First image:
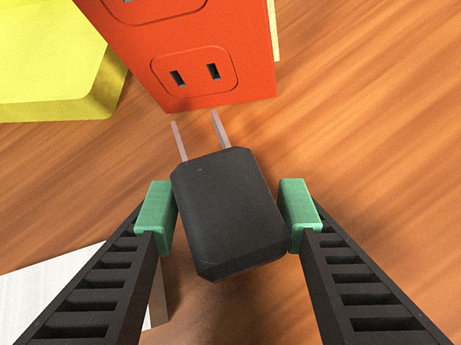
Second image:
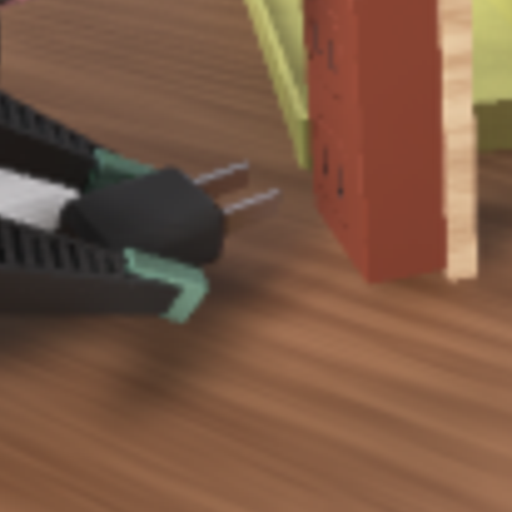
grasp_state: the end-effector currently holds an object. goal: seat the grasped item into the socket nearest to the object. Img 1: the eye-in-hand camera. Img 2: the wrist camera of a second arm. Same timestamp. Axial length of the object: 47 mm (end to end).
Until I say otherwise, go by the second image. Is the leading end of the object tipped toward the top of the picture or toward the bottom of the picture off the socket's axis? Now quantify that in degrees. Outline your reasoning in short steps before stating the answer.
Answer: Leading end at (263, 187)
30 mm back along its center line: (148, 229)
If it were straight, that would be at (132, 209)
The difference has a component of 21.6 px toward the bottom of the picture
At about 4.48 px/mm, that's 21.6 / 4.48 = 4.8 mm
Its back end leans asin(4.8 / 30) = 9° that way, so its leading end points toward the top of the picture
Answer: Up, 9 degrees

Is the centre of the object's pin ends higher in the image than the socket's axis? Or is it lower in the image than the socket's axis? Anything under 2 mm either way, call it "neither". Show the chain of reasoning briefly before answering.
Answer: Leading end at (263, 187), socket at (332, 171)
Gap along the axis ≈ 16.7 mm
Pushed straight in, it lands at (332, 175)
Its miss has a component of 4.5 px toward the bottom of the picture
Scale that way ≈ 4.19 px/mm
Offset = 4.5 / 4.19 = 1.1 mm
Answer: neither

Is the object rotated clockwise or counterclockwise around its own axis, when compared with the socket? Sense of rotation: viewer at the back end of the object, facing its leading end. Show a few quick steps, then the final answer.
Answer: Across its leading end, its midline runs from (262, 198) to (263, 176)
Matched to the socket, that would run from (264, 199) to (261, 175)
So it's rolled about 15° clockwise
Answer: Clockwise

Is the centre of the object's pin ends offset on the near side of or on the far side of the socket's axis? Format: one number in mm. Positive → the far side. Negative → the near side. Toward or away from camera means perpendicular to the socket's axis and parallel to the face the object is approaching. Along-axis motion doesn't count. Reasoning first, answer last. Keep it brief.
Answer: The second image: leading end at (263, 187), socket at (332, 171)
The first image: leading end at (194, 120), socket at (195, 75)
Let g be the gap along the axis, d the offset away from the second image's camera, and s the offset downward in the second image
s ≈ 1.1 mm
In the second image it looks 16.4 mm out along the axis: 0.97 g + 0.23 d = 16.4
In the first image it looks 0.4 mm across the axis (right is positive): -0.67 d + 0.74 s = 0.4
Solving: g = 16.8 mm, d = 0.6 mm
Answer: 0.6

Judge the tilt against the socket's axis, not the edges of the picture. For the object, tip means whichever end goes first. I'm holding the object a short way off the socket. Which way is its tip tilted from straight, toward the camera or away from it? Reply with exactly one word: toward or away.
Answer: away

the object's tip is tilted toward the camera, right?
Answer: no

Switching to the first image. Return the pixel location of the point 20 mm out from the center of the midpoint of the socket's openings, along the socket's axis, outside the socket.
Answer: (192, 127)

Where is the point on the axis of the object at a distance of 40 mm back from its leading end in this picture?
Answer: (239, 243)

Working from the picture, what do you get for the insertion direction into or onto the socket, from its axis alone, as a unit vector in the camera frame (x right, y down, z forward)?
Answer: [0.00, -0.93, 0.37]

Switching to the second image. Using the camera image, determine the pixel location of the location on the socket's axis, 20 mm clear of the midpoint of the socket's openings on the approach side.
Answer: (249, 185)

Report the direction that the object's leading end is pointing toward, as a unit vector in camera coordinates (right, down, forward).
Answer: [0.73, -0.28, 0.62]

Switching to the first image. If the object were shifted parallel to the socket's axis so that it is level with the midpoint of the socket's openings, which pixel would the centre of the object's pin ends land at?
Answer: (196, 78)
